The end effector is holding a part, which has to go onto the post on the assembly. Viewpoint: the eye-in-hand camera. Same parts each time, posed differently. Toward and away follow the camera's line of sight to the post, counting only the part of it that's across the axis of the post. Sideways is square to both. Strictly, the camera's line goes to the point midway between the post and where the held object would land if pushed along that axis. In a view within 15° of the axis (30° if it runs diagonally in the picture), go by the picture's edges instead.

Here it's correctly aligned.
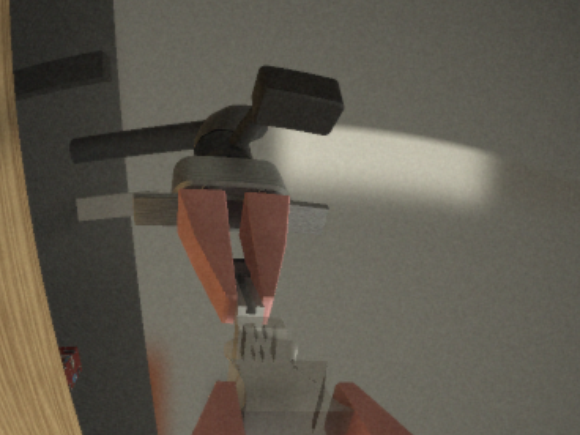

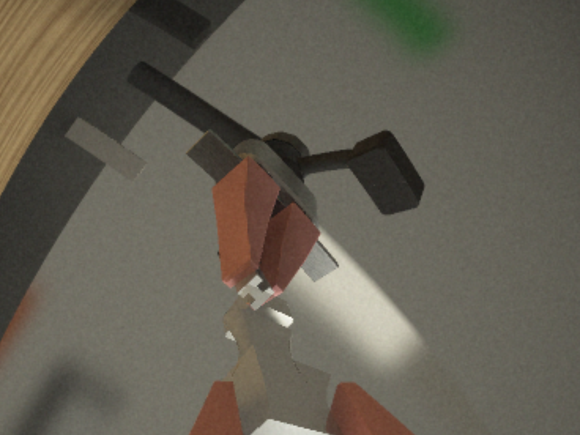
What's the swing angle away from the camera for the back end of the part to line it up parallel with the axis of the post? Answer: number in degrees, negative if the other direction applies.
-15.1
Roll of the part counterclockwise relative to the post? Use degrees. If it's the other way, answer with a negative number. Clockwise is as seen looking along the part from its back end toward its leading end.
16.1

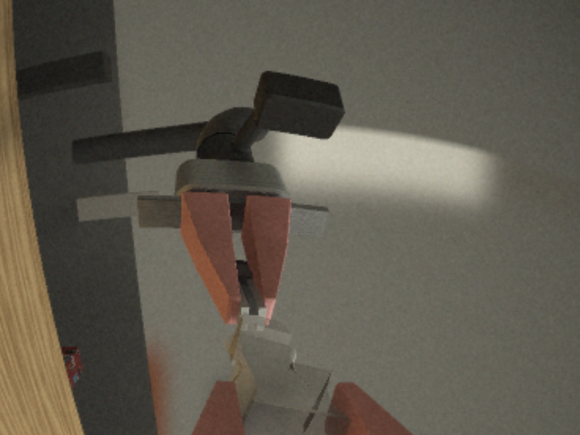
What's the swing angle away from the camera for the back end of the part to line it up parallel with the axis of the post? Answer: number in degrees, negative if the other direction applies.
0.0
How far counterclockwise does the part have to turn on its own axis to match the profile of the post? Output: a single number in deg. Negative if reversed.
12.8

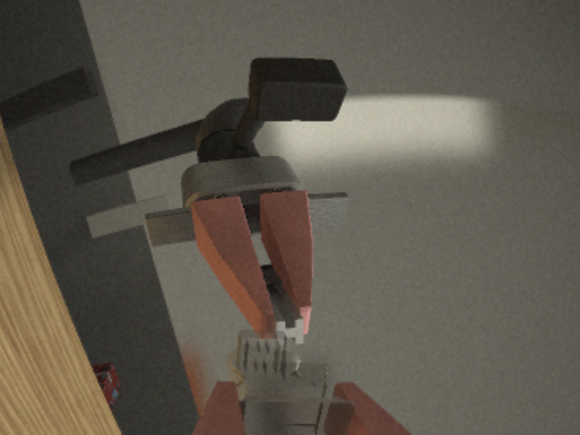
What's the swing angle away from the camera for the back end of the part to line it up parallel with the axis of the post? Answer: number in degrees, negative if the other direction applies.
7.5
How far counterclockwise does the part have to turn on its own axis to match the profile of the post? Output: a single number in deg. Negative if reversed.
10.3

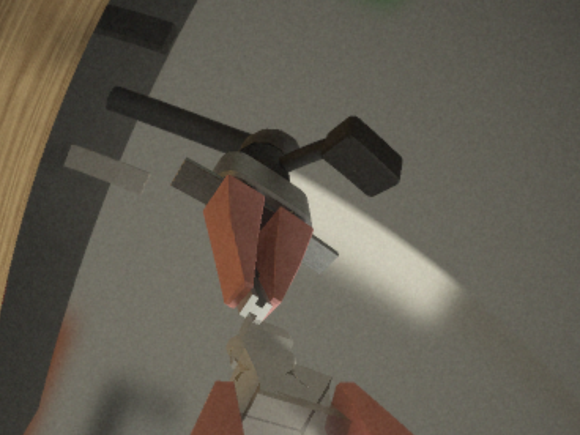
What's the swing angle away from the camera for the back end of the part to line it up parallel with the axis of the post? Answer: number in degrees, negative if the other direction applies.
3.0
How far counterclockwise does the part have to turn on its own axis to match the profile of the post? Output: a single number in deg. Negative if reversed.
-10.1

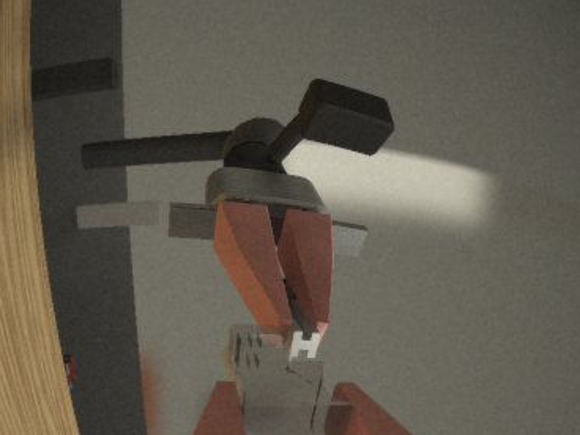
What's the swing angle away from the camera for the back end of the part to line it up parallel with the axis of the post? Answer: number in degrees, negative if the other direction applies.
1.4
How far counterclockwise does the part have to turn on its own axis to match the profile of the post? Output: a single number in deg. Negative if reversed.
-2.3

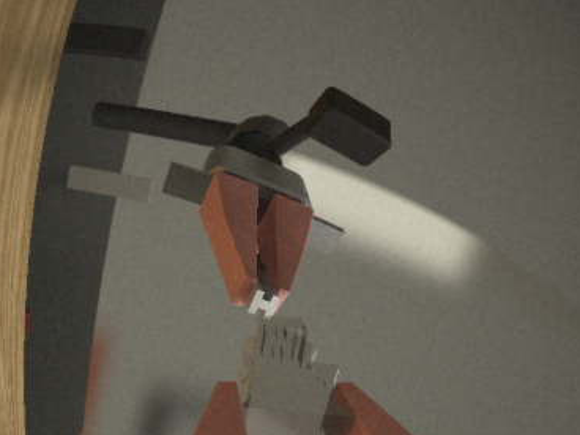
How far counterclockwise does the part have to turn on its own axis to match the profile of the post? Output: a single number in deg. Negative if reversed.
-17.1

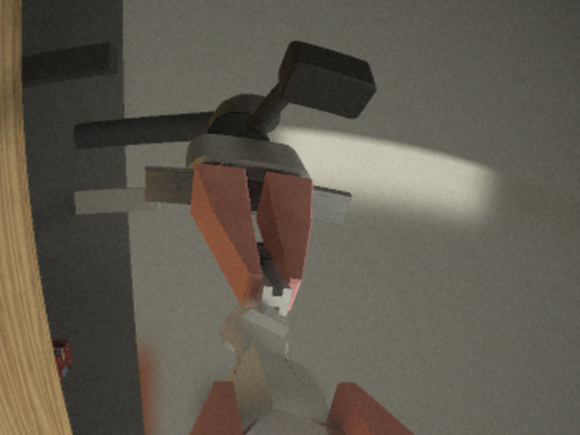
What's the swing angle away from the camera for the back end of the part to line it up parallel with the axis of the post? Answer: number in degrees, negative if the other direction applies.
-9.5
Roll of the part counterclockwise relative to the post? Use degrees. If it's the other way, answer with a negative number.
-24.5
